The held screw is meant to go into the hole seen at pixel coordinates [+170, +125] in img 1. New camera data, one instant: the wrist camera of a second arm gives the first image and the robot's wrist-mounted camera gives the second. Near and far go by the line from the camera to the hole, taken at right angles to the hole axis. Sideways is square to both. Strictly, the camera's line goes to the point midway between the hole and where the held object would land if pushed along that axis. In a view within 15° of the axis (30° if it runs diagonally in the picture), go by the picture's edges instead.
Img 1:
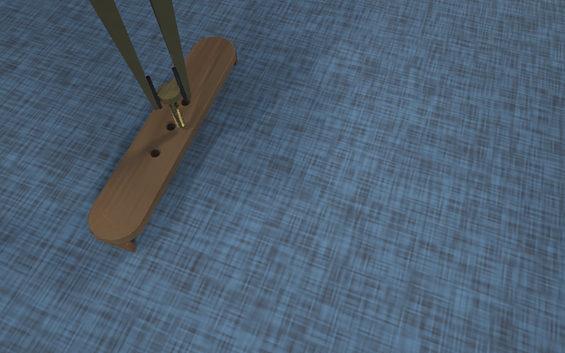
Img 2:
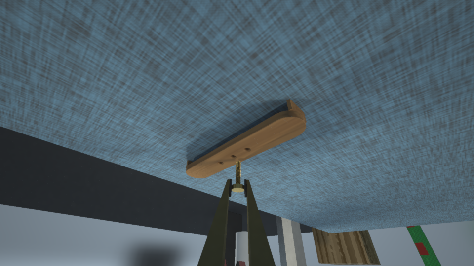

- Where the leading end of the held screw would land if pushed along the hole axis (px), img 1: (182, 128)
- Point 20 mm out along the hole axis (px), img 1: (161, 103)
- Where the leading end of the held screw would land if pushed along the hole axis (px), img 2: (238, 159)
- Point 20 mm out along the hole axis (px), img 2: (232, 175)
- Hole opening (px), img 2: (232, 157)

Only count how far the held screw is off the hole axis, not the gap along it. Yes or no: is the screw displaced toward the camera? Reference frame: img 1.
Yes
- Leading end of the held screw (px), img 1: (180, 124)

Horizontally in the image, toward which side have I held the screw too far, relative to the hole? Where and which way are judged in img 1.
The right.

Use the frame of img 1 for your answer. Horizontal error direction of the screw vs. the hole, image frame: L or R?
R
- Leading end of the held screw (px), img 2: (238, 161)
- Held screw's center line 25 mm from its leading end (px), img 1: (170, 95)
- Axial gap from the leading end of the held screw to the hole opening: 3 mm
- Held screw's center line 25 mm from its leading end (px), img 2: (238, 186)
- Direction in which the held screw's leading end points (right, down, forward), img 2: [0.02, -0.80, 0.60]
